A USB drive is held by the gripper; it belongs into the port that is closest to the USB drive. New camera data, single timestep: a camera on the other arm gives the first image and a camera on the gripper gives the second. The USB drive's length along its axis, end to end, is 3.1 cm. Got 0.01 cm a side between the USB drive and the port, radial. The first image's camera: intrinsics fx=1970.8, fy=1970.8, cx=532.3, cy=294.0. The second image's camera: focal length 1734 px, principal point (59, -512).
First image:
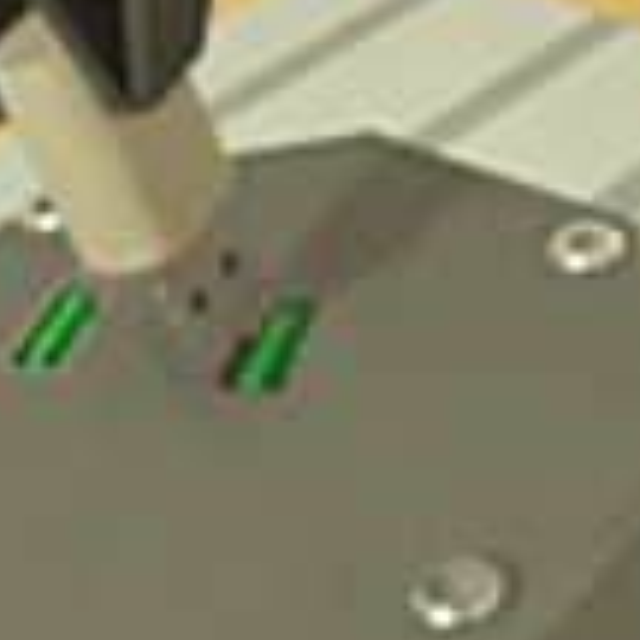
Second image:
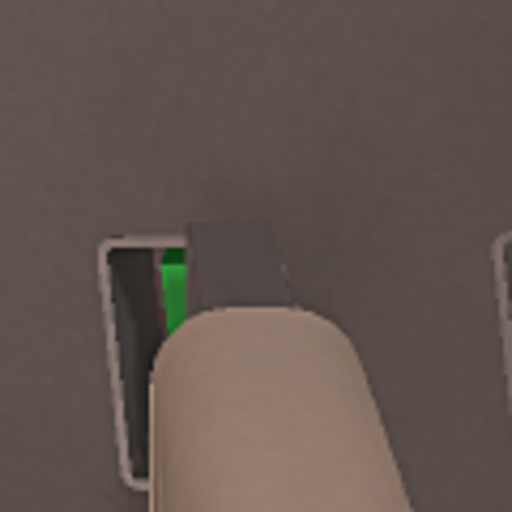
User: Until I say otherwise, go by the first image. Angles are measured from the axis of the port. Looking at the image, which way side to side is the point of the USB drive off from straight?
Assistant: Right
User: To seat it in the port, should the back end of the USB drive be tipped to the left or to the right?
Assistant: right
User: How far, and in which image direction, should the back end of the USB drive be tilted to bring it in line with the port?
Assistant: 10° to the right
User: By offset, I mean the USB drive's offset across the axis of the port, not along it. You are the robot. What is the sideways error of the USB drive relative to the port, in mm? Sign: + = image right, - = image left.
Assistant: -5 mm
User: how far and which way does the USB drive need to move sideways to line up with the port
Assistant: 5 mm right
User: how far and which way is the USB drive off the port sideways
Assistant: 5 mm left
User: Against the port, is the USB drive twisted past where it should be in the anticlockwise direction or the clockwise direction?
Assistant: clockwise
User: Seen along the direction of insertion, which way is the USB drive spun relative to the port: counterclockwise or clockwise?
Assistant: It's spun clockwise.
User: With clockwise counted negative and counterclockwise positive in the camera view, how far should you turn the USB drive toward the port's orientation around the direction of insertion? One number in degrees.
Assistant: +6°
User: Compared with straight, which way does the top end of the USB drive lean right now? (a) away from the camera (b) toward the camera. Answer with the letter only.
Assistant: a
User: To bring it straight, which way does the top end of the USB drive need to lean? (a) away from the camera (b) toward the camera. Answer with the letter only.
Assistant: b
